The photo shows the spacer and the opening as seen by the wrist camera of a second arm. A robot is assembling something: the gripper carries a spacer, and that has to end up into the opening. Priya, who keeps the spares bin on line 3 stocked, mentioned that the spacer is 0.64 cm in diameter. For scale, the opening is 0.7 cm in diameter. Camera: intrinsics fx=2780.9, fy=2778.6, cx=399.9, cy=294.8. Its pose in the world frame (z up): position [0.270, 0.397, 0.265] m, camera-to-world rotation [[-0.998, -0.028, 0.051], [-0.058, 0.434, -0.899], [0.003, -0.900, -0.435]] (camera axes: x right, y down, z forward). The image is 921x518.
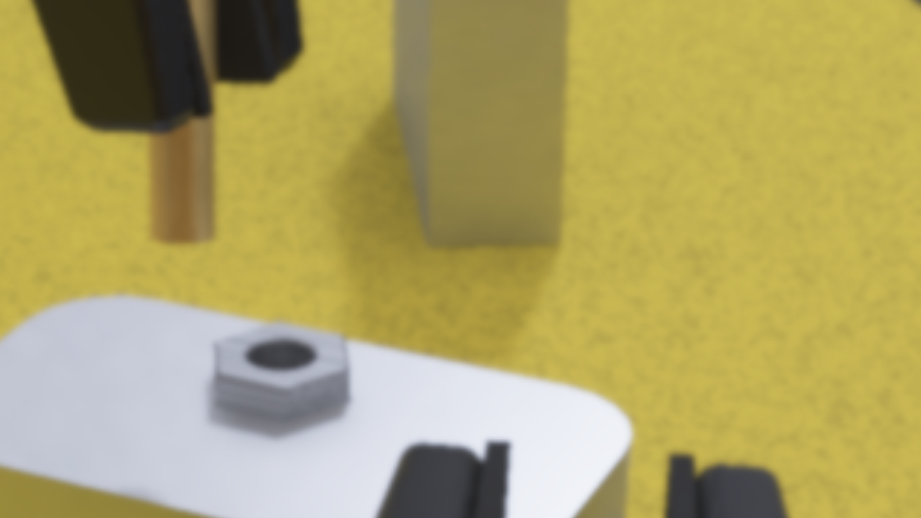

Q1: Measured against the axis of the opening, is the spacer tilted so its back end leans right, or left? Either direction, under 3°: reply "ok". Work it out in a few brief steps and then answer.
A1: Leading end at (182, 236)
10 mm back along its center line: (182, 133)
If it were straight, that would be at (179, 139)
The difference has a component of 2.4 px right
At about 10.68 px/mm, that's 2.4 / 10.68 = 0.2 mm
Its back end leans asin(0.2 / 10) = 1° that way, so its leading end points left
Answer: ok

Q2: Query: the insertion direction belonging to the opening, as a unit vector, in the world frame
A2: [0.00, 0.00, -1.00]

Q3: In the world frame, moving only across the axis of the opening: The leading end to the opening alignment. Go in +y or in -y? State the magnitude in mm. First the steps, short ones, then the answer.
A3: Move right ≈ 9.3 mm, along [-0.99, -0.12, 0.00]
Move away from the camera ≈ 3.8 mm, along [0.12, -0.99, 0.00]
y: 9.3 × -0.12 + 3.8 × -0.99 = -4.9 mm
Answer: -y, 4.9 mm

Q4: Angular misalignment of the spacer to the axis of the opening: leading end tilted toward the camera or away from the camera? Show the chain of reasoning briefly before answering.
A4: If it were straight, the spacer would be seen about 66° from end-on
It's seen about 75° from end-on
Its back end leans 75 - 66 = 9° away from the camera, so its leading end points toward the camera
Answer: Toward

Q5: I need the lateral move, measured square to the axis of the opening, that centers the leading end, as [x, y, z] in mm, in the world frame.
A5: [-8.7, -4.9, 0.0]

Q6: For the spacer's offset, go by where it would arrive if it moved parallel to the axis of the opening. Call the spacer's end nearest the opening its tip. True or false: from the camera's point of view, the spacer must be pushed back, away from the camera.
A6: True
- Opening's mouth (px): (281, 354)
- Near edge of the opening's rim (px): (282, 370)
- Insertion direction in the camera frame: [0.00, 0.90, 0.43]
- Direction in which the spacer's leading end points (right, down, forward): [-0.01, 0.96, 0.28]
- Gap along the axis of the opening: 14.8 mm
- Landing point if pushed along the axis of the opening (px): (187, 374)
